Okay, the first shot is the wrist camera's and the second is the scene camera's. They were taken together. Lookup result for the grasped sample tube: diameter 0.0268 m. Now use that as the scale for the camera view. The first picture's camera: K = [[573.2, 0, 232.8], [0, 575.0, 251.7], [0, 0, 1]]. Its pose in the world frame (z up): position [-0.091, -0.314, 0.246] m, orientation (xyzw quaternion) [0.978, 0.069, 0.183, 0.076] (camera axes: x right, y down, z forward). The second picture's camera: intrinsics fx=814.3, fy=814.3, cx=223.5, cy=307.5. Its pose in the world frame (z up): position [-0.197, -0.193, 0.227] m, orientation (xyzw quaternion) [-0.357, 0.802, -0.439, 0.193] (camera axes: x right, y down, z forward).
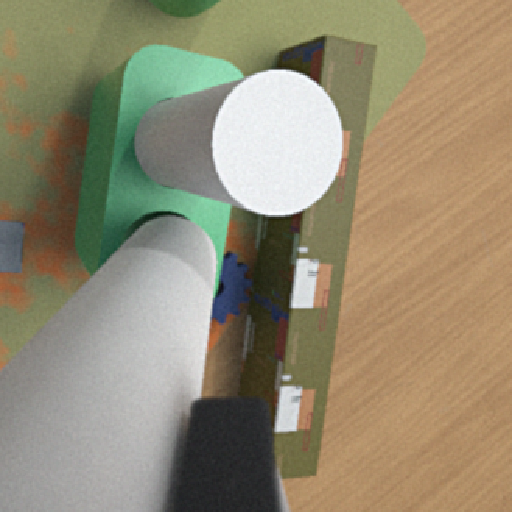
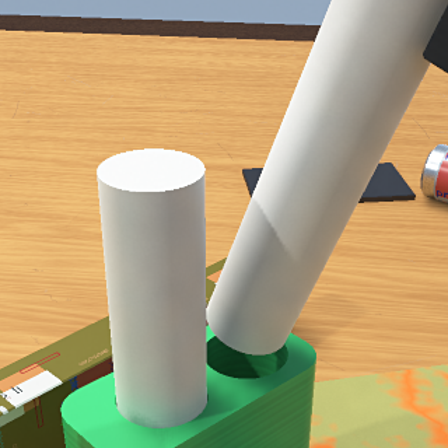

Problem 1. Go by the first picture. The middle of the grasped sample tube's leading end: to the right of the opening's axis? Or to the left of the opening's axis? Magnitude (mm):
0 mm
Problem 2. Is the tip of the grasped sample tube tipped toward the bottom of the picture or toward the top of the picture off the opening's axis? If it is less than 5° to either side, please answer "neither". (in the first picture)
neither
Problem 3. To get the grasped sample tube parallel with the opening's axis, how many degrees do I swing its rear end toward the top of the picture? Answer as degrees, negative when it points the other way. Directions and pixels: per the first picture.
1
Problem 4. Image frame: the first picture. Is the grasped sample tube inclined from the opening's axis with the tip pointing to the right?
Yes
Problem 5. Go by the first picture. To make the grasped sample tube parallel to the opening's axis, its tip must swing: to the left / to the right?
Left
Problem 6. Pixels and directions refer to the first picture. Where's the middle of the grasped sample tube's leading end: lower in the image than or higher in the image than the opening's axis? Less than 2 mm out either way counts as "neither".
neither
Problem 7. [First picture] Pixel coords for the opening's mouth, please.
x=162, y=254
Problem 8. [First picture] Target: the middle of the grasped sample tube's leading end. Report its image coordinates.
x=171, y=260
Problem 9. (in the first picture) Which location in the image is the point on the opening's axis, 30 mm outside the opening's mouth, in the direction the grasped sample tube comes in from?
x=189, y=274
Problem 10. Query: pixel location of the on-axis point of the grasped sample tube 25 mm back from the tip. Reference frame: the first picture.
x=160, y=282
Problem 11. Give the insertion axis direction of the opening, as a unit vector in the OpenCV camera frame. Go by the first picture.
[-0.35, -0.17, 0.92]
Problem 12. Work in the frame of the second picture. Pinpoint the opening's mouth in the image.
x=245, y=352
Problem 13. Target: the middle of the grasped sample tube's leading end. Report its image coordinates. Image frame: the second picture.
x=246, y=324
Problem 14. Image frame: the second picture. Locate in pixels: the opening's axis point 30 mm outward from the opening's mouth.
x=247, y=271
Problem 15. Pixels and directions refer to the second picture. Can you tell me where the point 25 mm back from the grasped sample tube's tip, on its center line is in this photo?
x=272, y=267
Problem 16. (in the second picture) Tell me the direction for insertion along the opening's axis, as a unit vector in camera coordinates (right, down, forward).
[0.00, 0.84, 0.54]
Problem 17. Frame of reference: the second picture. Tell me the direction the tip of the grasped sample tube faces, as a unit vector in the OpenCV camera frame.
[-0.29, 0.68, 0.67]
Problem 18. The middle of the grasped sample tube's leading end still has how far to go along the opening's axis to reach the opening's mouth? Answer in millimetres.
11 mm
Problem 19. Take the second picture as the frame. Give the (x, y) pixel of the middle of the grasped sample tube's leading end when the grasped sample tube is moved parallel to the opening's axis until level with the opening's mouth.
x=245, y=352
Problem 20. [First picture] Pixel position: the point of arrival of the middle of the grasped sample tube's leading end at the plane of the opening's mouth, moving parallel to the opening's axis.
x=162, y=254
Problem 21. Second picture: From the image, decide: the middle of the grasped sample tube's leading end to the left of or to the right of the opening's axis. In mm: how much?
0 mm
